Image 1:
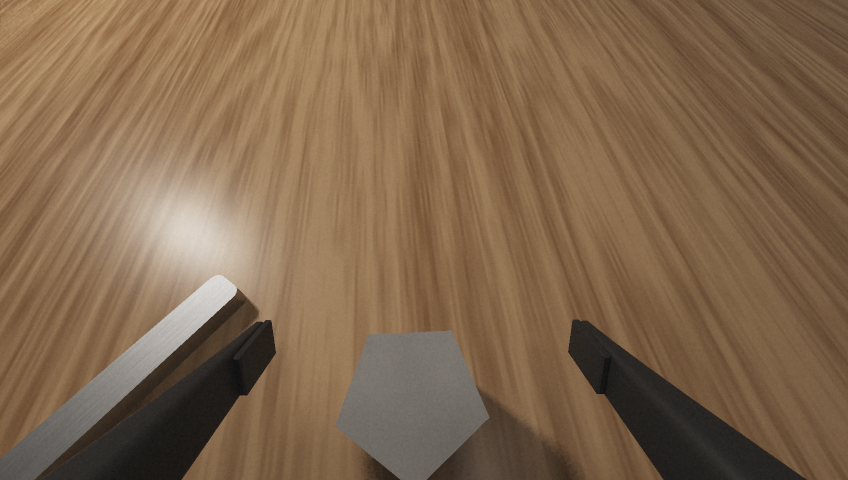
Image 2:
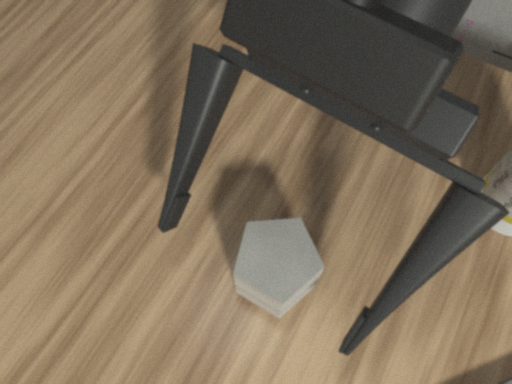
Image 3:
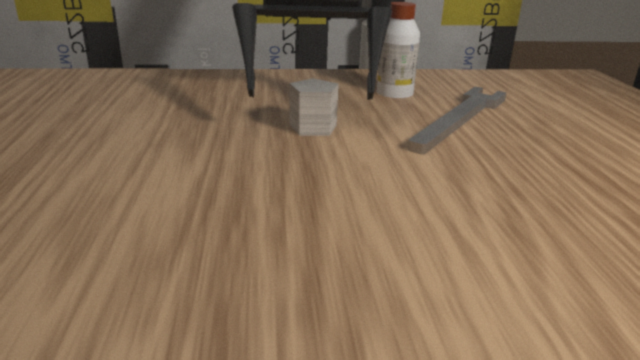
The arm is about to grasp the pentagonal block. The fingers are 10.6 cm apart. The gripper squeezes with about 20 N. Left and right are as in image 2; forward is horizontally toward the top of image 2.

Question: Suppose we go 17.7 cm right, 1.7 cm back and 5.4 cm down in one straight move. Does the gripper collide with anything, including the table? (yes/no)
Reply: yes
